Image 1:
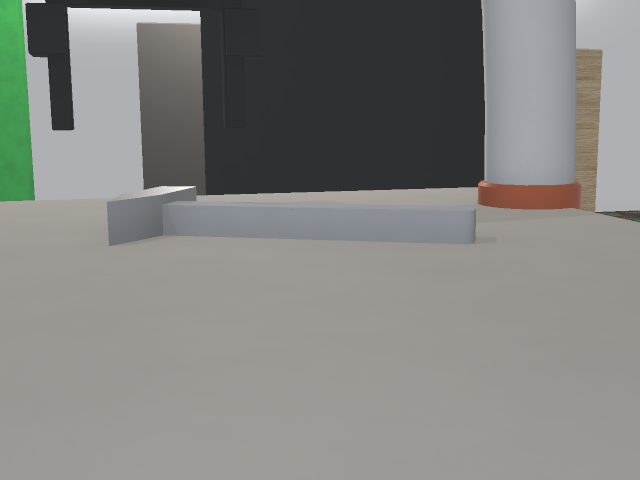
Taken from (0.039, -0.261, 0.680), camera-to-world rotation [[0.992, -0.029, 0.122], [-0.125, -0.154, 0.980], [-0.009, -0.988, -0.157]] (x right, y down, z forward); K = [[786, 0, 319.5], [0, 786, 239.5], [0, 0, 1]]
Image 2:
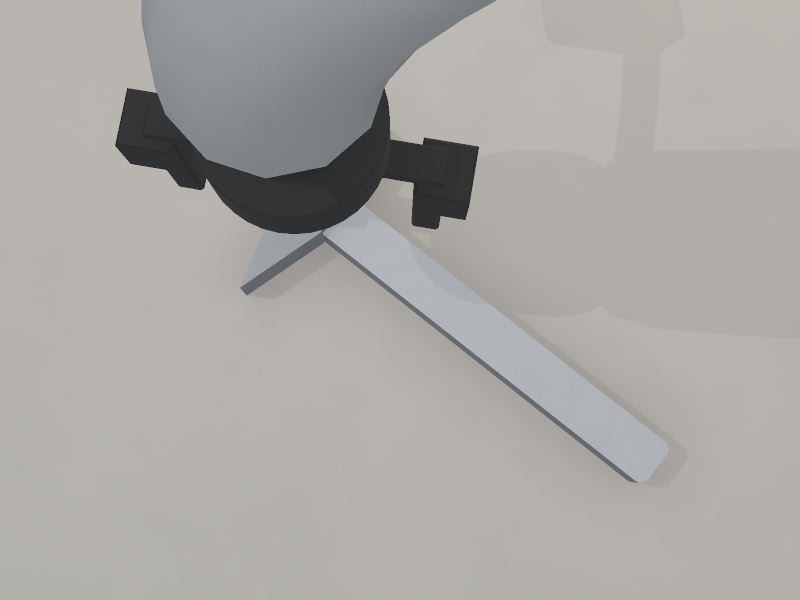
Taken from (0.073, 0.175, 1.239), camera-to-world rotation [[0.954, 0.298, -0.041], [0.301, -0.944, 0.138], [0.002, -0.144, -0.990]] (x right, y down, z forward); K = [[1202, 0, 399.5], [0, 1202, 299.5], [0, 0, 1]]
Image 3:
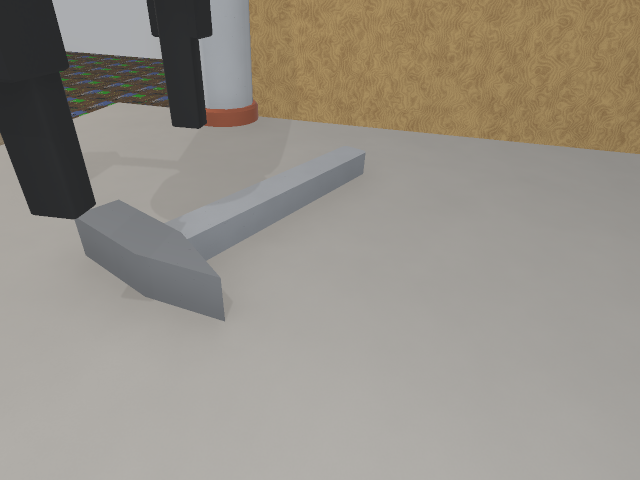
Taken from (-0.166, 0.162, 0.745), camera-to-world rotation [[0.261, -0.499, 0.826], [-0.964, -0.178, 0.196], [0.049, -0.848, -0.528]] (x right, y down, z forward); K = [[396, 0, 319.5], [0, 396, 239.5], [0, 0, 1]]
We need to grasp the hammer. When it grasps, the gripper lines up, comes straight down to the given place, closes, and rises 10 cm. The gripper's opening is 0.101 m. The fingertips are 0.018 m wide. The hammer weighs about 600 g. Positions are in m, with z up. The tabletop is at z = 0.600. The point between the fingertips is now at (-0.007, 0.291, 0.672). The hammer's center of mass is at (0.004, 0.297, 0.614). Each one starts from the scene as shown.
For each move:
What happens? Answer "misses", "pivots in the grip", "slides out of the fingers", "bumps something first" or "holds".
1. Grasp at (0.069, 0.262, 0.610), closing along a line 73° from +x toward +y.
pivots in the grip
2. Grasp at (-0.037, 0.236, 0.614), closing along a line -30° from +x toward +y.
slides out of the fingers
